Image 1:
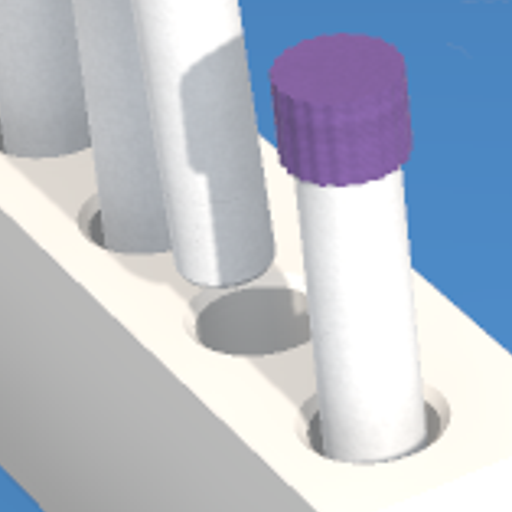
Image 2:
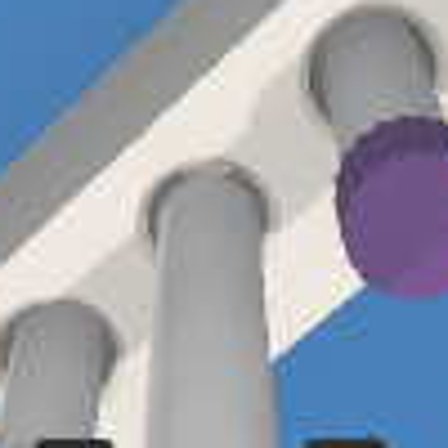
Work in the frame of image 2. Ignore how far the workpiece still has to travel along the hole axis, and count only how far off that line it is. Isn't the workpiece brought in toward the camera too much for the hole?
Yes
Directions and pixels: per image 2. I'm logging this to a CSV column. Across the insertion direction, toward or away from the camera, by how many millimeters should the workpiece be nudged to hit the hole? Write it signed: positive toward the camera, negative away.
-3.5
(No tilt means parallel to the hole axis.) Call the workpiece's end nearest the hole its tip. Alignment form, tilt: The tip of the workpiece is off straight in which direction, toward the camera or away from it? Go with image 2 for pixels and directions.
The tip is off straight by 2° away from the camera.
